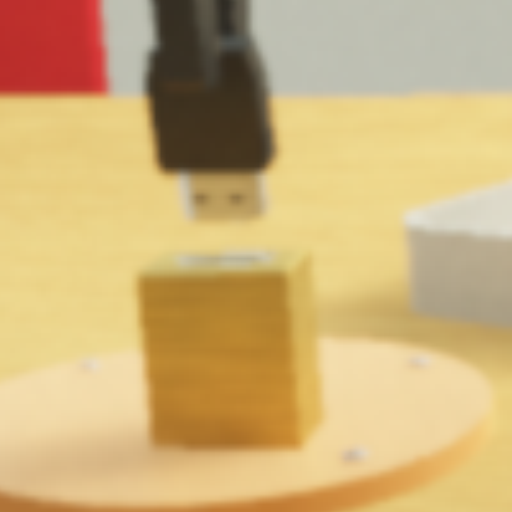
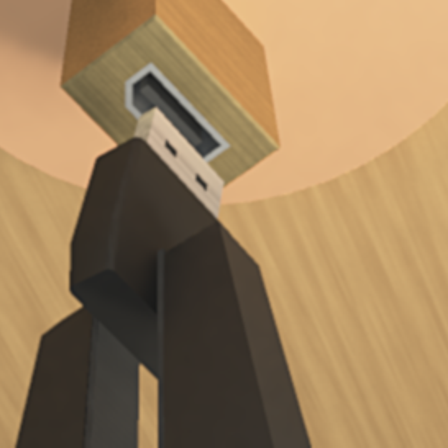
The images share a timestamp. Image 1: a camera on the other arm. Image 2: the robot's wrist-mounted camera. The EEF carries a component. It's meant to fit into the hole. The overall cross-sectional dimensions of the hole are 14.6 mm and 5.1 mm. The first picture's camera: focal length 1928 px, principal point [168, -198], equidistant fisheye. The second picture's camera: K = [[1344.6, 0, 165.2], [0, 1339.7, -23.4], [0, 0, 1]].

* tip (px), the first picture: [225, 217]
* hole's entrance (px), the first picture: [223, 259]
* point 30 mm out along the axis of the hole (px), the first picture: [208, 80]
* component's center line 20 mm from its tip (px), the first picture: [209, 104]
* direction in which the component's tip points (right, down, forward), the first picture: [0.14, 0.98, 0.17]
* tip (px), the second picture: [176, 151]
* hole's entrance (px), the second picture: [171, 119]
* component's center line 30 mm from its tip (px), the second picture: [137, 326]
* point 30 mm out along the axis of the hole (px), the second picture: [174, 254]
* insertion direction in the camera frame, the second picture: [-0.01, -0.40, 0.92]
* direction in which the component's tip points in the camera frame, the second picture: [0.15, -0.52, 0.84]
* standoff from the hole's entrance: 7.1 mm
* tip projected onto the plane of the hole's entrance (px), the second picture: [175, 123]
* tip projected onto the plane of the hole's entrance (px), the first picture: [228, 259]
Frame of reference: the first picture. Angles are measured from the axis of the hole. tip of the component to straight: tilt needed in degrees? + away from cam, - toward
-11°
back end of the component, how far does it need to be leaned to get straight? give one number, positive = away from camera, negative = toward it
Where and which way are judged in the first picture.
+11°
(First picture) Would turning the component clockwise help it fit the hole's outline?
No.
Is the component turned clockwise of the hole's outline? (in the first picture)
Yes.
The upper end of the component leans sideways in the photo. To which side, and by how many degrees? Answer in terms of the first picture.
Left, 3°
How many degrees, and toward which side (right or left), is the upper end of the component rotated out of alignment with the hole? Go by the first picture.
3° to the left
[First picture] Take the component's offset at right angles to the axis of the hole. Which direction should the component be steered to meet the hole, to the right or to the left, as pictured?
It should be steered to the left.
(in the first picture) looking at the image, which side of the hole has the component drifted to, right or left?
right
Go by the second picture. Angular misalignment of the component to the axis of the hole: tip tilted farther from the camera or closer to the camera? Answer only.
closer
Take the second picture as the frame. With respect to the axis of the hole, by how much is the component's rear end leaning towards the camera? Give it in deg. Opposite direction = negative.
-8
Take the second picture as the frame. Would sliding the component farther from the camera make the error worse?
Yes
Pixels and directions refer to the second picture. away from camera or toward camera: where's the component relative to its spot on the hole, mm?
away from camera, 0.6 mm
